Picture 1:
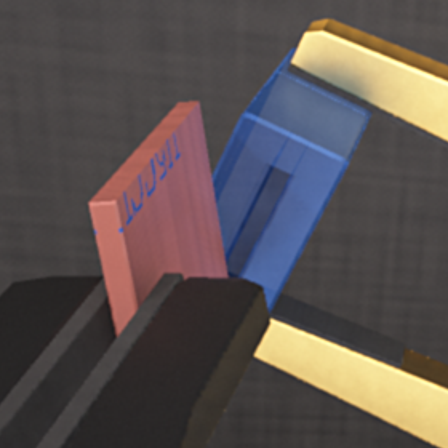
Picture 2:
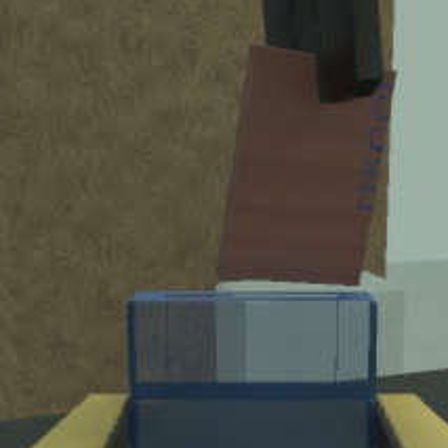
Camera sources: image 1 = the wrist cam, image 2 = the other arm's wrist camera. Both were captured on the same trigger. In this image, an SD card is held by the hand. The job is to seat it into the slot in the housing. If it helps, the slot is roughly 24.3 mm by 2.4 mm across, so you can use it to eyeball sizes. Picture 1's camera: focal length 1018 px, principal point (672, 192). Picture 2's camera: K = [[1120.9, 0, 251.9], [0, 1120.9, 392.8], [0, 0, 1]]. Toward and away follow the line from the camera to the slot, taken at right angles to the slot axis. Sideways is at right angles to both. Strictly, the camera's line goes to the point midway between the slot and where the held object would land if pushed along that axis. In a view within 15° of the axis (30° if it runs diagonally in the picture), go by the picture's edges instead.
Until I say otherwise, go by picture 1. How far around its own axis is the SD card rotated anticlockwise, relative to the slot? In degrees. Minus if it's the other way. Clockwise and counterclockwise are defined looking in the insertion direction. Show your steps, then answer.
Across its leading end, its midline runs from (196, 203) to (216, 201)
Matched to the slot, that would run from (197, 198) to (215, 206)
So it's rolled about 31° anticlockwise
=> 31

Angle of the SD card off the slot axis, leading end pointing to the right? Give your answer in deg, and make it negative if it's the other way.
-2

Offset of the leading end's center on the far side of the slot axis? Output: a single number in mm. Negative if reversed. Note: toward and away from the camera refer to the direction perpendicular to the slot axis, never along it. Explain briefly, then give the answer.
Picture 1: leading end at (206, 202), slot at (238, 253)
Picture 2: leading end at (289, 281), slot at (252, 295)
Let g be the gap along the axis, d the offset away from picture 1's camera, and s the offset to the right in picture 1
s ≈ -6.0 mm
In picture 1 it looks -3.5 mm out along the axis: 0.56 g + 0.83 d + 0.03 s = -3.5
In picture 2 it looks 2.1 mm out along the axis: 0.99 g + 0.01 d - 0.12 s = 2.1
Solving: g = 1.4 mm, d = -5.0 mm
=> -5.0

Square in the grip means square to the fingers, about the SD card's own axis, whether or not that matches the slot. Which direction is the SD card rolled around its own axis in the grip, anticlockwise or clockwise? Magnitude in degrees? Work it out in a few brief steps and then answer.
Across its leading end, its midline runs from (196, 203) to (216, 201)
Square in the fingers, that would run from (196, 202) to (216, 201)
So it's rolled about 1° anticlockwise
=> 1 degree anticlockwise

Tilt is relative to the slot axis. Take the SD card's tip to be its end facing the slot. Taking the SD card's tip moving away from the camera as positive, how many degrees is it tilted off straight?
9°

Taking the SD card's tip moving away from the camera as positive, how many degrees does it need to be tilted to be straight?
-9°

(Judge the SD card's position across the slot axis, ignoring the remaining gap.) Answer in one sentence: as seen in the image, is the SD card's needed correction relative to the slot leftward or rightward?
Its needed correction is rightward.

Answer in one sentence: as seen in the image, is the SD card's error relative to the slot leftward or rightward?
Its error is leftward.
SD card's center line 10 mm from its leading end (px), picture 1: (186, 235)
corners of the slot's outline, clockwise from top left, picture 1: (268, 168), (289, 177), (210, 331), (191, 323)
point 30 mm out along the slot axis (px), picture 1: (146, 412)
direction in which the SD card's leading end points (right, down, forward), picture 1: [-0.21, -0.34, 0.92]
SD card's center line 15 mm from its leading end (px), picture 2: (306, 179)
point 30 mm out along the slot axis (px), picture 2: (252, 78)
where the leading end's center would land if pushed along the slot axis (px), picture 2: (289, 291)
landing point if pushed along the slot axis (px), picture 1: (210, 196)
